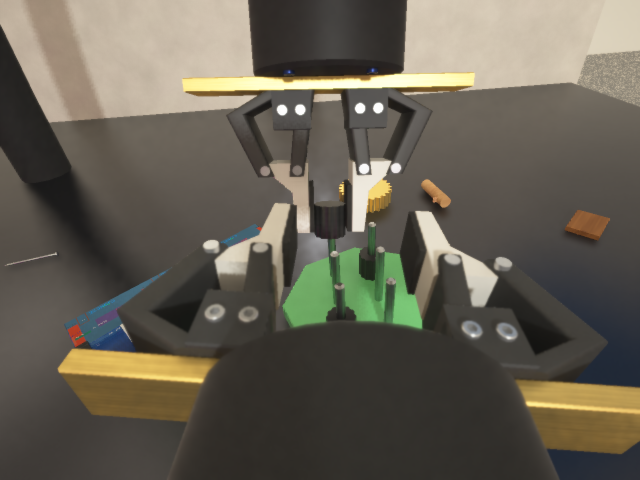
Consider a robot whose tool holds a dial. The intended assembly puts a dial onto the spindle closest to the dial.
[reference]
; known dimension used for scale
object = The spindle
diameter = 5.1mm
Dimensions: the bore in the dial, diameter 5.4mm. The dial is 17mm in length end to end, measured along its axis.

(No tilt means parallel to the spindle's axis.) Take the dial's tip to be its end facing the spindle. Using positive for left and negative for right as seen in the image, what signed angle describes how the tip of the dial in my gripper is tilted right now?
3°
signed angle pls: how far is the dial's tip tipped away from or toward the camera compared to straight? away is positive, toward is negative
-18°
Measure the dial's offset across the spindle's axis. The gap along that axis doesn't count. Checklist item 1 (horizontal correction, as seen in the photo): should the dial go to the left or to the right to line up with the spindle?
Right
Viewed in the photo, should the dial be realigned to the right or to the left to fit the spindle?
Right
